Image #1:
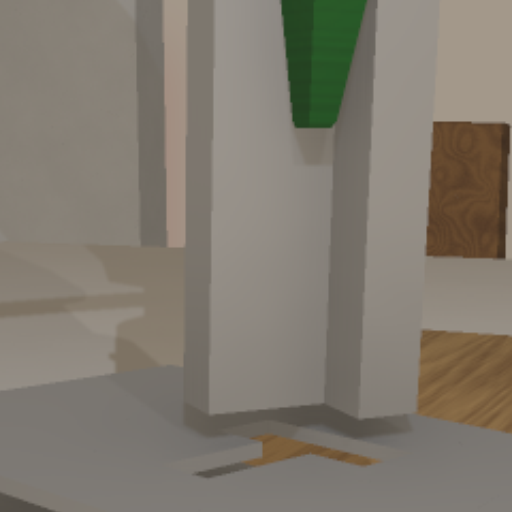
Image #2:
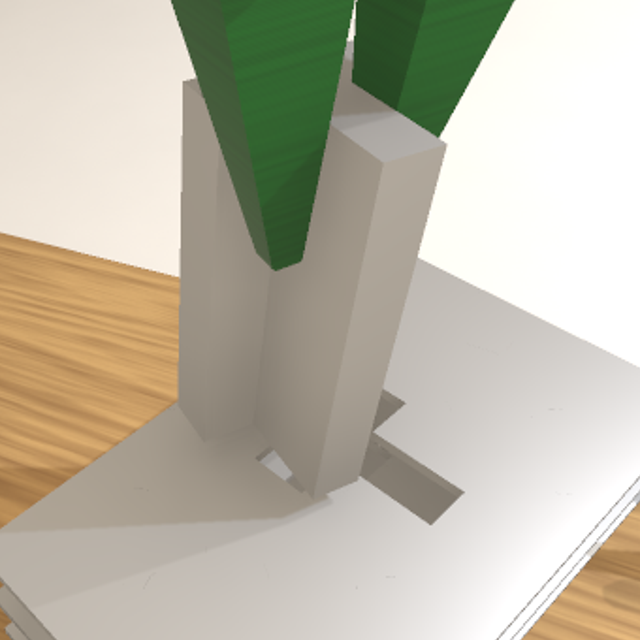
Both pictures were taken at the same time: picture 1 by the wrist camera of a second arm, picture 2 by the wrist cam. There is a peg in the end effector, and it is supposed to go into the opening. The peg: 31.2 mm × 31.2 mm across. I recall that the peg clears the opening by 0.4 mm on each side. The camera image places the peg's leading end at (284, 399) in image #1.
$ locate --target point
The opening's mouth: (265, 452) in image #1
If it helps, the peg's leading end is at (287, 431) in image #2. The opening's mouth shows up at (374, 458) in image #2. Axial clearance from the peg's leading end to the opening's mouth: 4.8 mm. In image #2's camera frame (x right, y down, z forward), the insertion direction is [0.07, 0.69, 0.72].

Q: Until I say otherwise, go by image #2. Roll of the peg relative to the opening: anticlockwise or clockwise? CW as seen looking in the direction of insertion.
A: clockwise
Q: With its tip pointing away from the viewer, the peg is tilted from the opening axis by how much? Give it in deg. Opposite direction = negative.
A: -2
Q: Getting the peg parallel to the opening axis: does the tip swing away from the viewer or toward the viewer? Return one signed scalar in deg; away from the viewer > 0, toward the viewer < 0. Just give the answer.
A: 2
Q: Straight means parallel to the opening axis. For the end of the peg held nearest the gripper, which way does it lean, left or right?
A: right
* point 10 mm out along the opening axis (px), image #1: (265, 387)
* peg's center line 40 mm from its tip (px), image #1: (291, 148)
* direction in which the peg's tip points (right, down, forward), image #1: [-0.05, 0.97, 0.25]
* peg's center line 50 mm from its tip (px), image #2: (323, 205)
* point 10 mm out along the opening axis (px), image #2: (382, 424)
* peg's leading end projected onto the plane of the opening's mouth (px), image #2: (286, 447)
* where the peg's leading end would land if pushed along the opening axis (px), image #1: (283, 428)
